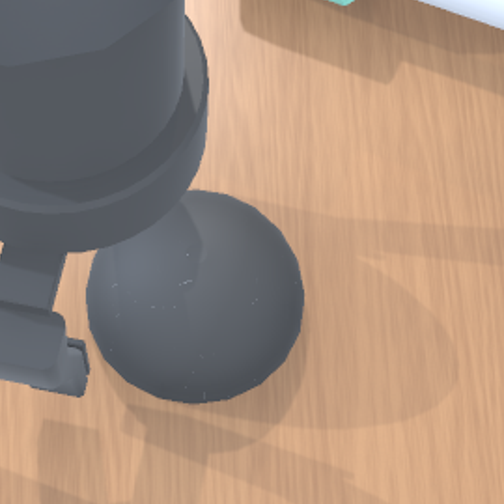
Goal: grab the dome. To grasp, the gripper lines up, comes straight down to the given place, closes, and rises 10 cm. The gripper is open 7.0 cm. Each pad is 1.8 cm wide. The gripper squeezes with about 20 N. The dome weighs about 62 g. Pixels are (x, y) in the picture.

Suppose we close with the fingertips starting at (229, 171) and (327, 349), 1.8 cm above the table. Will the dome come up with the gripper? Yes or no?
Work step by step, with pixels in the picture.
Way in: clear.
The fingers overlap it by 1.4 cm from their tips.
They meet a corner or a slope.
That's too steep for friction to hold.
Answer: No
